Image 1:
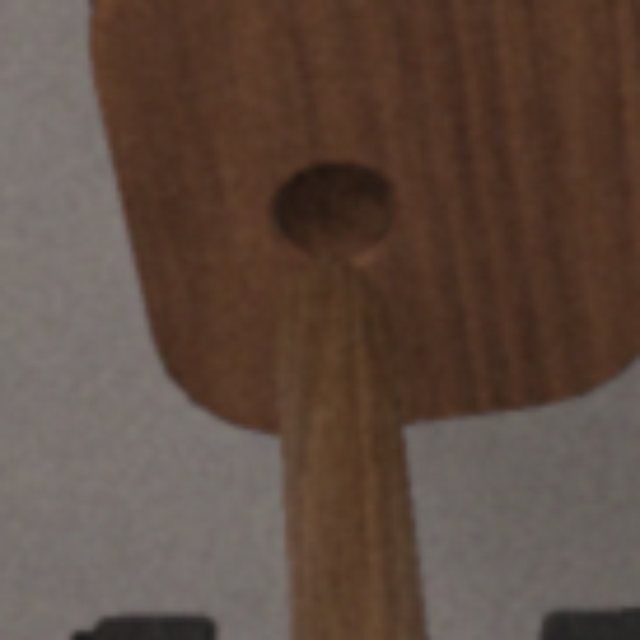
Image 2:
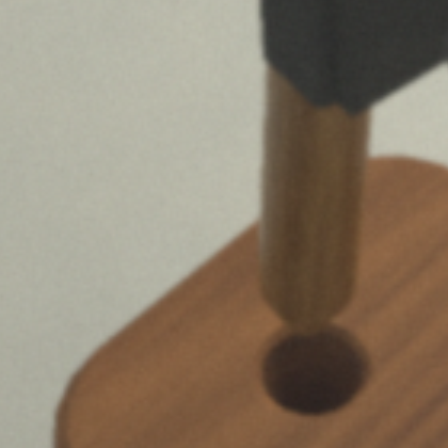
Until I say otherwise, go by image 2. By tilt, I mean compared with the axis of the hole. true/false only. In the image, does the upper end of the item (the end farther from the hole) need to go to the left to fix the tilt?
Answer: true

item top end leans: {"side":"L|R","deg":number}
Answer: {"side":"R","deg":3}

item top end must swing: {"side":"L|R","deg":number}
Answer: {"side":"L","deg":3}
